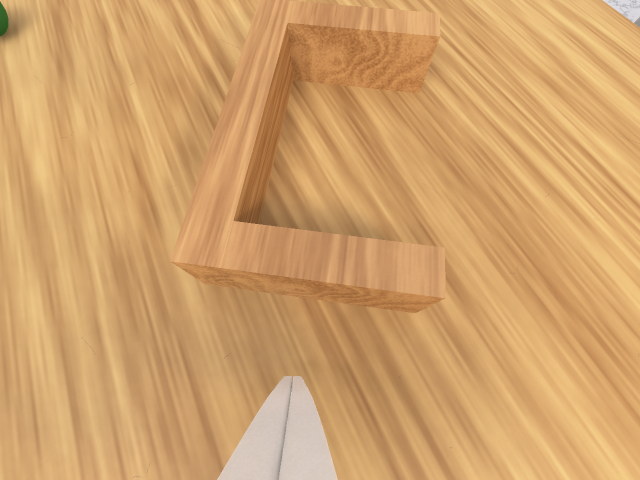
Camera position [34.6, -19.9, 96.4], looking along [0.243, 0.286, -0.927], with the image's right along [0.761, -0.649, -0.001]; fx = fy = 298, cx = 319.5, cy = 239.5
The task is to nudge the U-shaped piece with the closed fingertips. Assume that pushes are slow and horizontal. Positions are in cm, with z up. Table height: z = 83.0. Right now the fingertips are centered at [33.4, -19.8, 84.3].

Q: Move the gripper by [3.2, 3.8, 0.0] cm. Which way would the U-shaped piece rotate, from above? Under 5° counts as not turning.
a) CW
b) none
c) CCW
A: b
